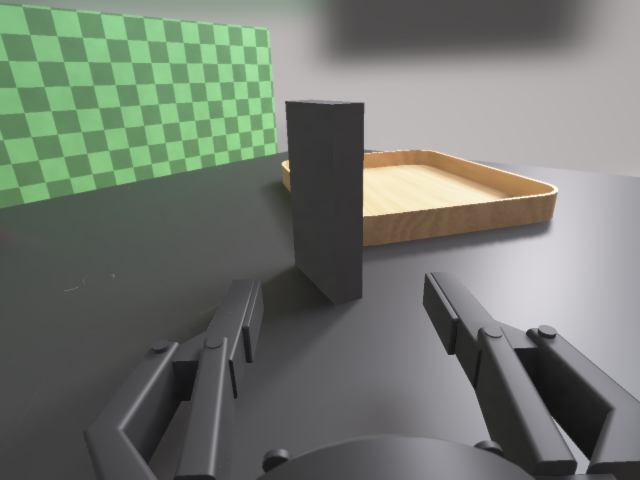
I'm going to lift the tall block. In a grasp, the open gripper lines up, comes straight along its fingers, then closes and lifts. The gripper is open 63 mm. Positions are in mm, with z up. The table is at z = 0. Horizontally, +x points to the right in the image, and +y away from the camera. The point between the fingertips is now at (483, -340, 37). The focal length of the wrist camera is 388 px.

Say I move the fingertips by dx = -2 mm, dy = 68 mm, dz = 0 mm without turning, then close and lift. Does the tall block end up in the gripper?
Yes.
